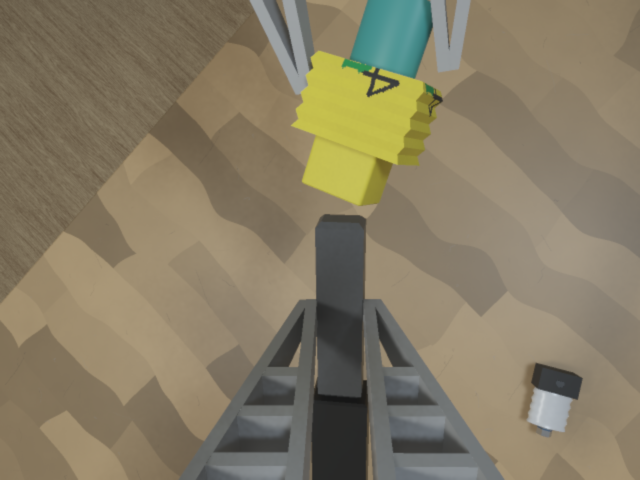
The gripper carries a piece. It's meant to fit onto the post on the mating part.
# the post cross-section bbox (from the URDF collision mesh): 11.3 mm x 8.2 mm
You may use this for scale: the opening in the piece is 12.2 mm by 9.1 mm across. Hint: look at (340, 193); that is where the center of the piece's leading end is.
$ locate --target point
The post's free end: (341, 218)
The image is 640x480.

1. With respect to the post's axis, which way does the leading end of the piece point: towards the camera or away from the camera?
towards
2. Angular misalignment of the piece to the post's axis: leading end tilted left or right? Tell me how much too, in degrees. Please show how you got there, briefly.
Leading end at (340, 193)
30 mm back along its center line: (382, 64)
If it were straight, that would be at (340, 58)
The difference has a component of 42.6 px right
At about 4.62 px/mm, that's 42.6 / 4.62 = 9.2 mm
Its rear end leans asin(9.2 / 30) = 18° that way, so its leading end points left
Answer: 18° left
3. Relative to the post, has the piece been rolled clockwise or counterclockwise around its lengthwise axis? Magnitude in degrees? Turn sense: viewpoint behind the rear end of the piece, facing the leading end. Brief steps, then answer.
Across its leading end, its midline runs from (312, 181) to (370, 205)
Matched to the post, that would run from (309, 182) to (372, 203)
So it's rolled about 20° clockwise
Answer: 20° clockwise
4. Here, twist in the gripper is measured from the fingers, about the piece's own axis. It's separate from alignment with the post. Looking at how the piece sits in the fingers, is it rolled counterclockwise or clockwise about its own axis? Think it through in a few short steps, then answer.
Across its leading end, its midline runs from (312, 181) to (370, 205)
Square in the fingers, that would run from (310, 182) to (372, 204)
So it's rolled about 11° clockwise
Answer: clockwise
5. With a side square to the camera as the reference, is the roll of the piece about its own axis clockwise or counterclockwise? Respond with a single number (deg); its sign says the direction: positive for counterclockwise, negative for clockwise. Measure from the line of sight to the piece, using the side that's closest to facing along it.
-22
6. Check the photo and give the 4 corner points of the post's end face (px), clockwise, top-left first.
(324, 214), (360, 215), (358, 223), (321, 221)
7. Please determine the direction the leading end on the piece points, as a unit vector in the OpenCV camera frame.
[-0.30, 0.92, 0.26]
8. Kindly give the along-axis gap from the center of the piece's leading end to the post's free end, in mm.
5.7
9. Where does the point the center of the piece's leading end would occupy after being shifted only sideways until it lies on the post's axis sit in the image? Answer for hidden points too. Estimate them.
(341, 194)
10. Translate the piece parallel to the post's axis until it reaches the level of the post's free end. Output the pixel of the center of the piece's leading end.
(340, 216)
